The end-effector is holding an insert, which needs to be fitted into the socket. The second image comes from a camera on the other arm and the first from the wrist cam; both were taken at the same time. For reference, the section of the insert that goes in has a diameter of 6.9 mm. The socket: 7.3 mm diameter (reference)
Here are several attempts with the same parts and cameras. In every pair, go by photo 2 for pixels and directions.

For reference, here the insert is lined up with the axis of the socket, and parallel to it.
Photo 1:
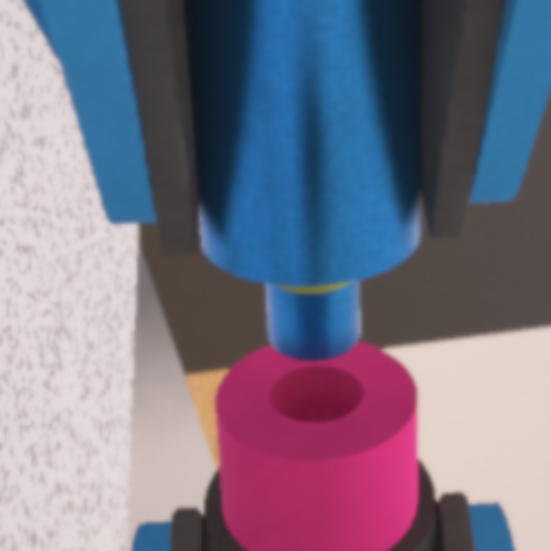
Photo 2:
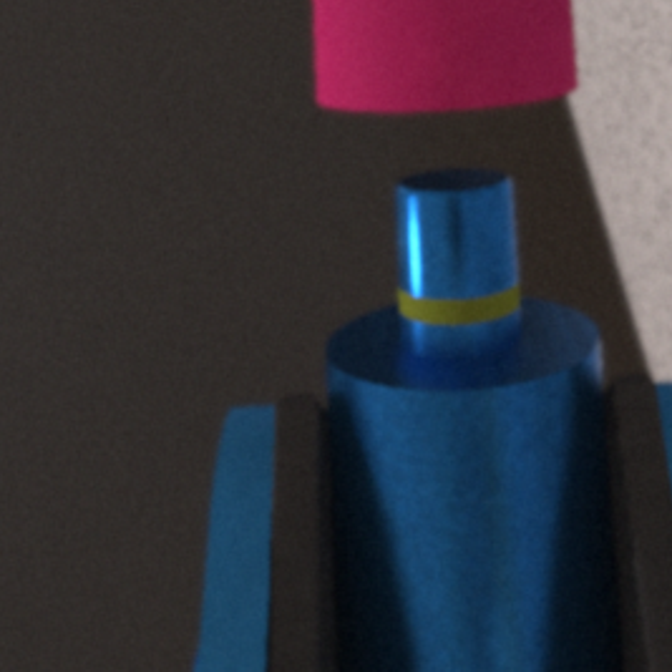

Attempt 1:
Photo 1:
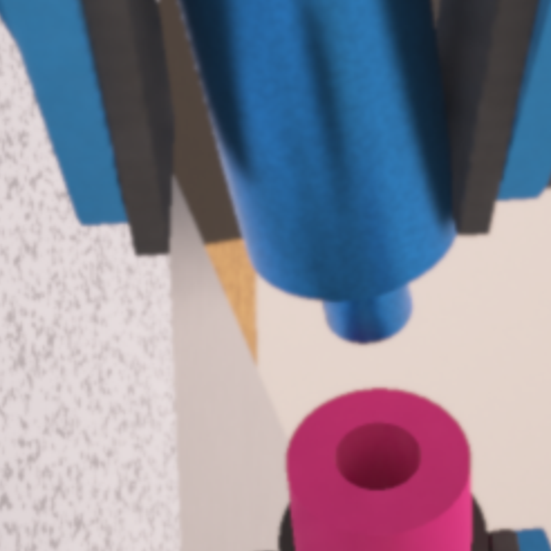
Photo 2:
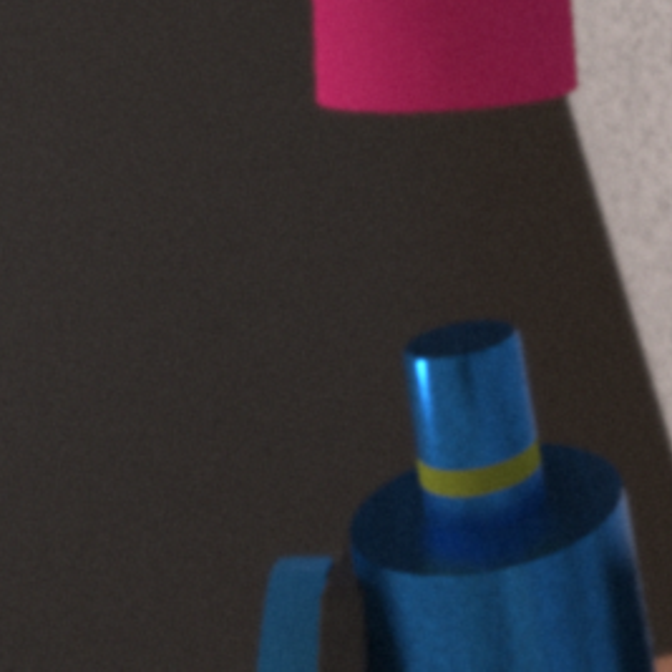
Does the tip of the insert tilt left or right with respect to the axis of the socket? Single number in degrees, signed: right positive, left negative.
-6.2
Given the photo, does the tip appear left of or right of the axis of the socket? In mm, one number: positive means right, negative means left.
-0.1

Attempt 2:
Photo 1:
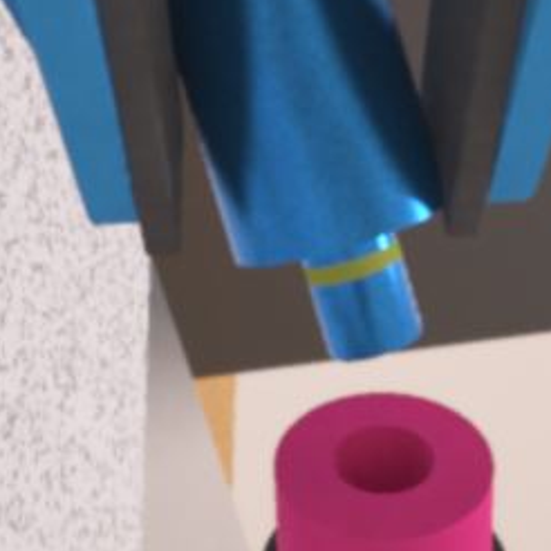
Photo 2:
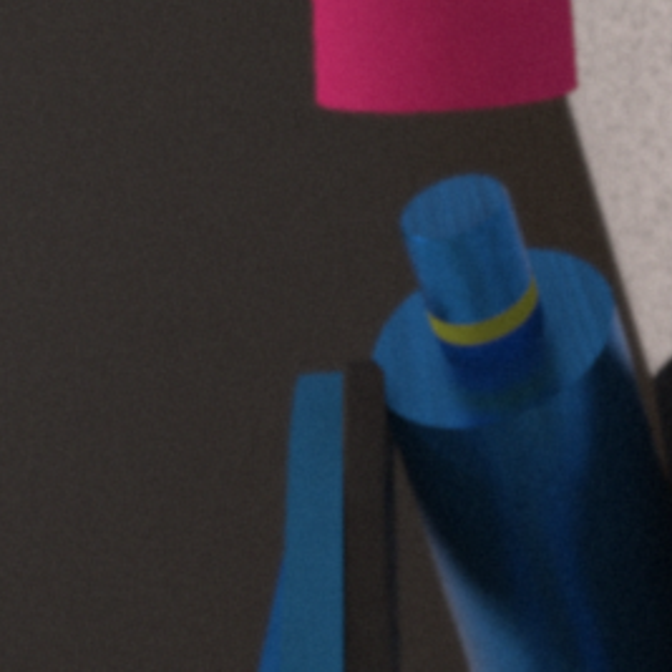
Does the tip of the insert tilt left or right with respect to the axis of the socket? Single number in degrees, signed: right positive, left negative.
-13.6
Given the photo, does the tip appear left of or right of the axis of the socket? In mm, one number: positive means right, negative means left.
-0.1
